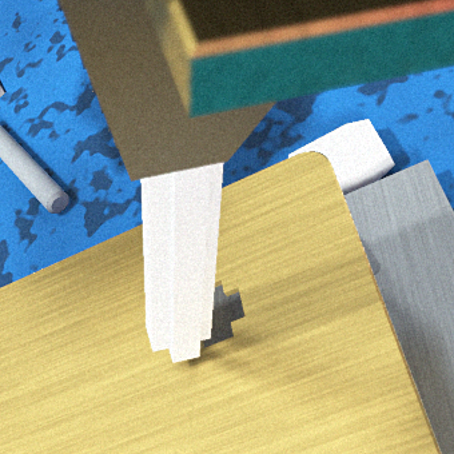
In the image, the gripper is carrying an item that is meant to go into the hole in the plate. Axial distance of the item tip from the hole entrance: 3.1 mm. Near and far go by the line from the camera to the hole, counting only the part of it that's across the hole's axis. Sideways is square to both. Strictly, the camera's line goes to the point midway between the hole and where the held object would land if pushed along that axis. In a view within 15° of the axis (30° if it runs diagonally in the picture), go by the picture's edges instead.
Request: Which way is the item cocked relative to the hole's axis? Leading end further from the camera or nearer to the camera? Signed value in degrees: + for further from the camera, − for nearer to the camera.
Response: 18
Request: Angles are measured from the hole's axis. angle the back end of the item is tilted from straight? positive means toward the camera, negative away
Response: +18°
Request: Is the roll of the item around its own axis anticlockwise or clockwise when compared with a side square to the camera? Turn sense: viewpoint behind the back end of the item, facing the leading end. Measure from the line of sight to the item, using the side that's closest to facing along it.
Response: Anticlockwise
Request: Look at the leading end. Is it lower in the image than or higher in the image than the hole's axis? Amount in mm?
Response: Lower, 7 mm
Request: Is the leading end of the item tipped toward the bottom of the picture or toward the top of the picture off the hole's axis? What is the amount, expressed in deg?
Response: Down, 22°
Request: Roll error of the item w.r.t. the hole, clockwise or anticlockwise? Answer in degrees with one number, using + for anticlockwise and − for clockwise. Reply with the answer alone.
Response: 6
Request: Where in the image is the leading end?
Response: [178, 333]
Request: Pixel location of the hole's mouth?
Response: [211, 313]
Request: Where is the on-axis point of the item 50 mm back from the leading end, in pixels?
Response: [181, 176]
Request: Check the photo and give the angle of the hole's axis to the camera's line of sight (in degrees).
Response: 37°
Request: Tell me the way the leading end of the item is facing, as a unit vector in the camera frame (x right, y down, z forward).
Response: [0.03, 0.68, 0.73]
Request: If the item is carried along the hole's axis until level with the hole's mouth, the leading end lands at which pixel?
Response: [185, 339]
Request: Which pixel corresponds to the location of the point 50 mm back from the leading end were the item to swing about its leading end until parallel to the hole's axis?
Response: [37, 199]
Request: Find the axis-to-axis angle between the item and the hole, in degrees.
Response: 28°
